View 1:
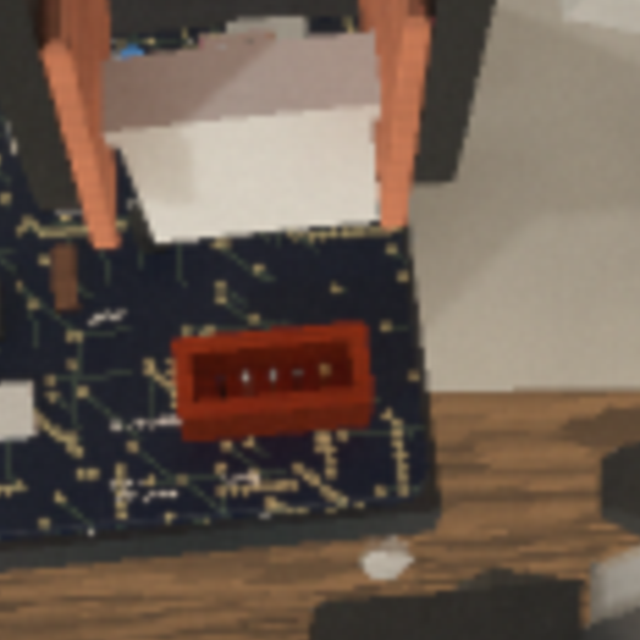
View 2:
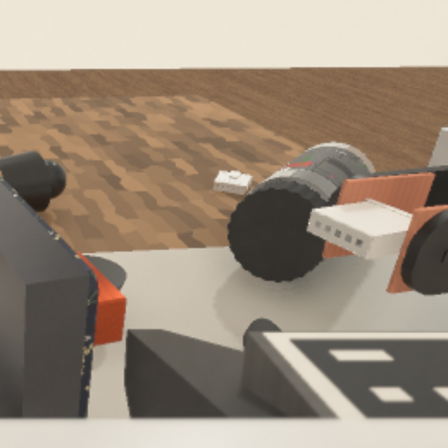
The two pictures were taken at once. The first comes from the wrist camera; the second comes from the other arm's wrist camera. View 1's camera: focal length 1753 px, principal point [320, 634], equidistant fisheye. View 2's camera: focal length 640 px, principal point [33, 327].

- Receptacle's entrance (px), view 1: [272, 370]
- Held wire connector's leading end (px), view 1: [265, 202]
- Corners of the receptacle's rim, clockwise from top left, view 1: [190, 353], [349, 339], [354, 387], [193, 401]
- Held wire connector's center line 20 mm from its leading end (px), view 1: [239, 83]
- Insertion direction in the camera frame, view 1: [-0.01, 0.18, 0.98]
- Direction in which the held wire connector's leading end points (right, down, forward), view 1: [0.06, 0.19, 0.98]
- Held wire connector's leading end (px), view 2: [337, 233]
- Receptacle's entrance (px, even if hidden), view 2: [99, 294]
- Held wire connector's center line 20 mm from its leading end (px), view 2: [398, 223]
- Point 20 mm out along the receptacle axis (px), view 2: [183, 281]
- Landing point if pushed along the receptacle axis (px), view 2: [101, 267]
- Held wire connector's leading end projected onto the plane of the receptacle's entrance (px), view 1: [275, 421]
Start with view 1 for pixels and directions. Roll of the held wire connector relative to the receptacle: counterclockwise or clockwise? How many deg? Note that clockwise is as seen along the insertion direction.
Clockwise, 1°
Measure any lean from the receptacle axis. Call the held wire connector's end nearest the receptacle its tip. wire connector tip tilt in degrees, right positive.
4
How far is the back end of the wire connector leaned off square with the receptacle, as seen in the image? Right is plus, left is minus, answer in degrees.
-4°
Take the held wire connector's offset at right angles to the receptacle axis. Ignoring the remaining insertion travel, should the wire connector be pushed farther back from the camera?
Yes.
